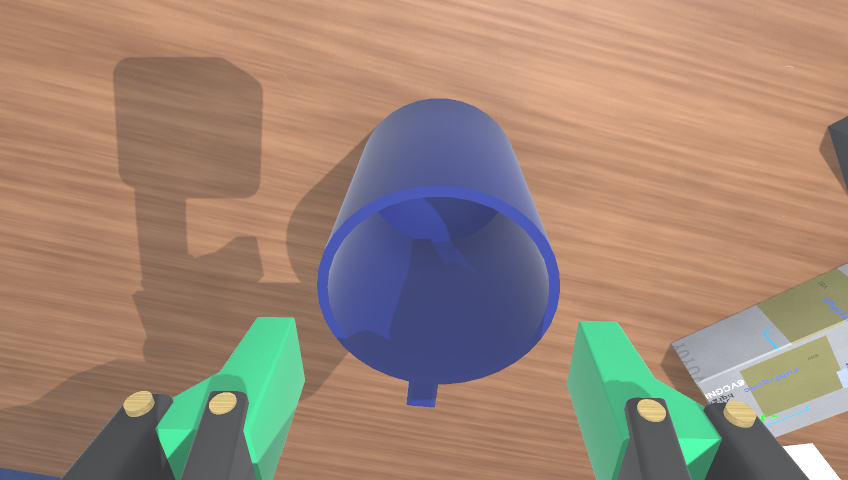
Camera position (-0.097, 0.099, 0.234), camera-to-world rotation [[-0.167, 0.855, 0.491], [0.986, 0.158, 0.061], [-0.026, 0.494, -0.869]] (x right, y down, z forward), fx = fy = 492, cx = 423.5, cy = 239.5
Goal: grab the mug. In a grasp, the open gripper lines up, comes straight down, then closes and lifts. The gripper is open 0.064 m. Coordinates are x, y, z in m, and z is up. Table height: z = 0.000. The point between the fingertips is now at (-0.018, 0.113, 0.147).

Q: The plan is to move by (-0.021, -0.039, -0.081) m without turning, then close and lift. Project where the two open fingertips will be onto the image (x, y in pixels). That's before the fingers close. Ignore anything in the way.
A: (247, 134) and (428, 134)

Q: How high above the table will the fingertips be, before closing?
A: 0.066 m

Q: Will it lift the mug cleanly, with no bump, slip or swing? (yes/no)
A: no

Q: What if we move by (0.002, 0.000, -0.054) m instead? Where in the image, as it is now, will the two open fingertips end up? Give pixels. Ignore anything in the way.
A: (339, 245) and (531, 247)

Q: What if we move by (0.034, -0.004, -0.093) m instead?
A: (340, 259) and (488, 260)
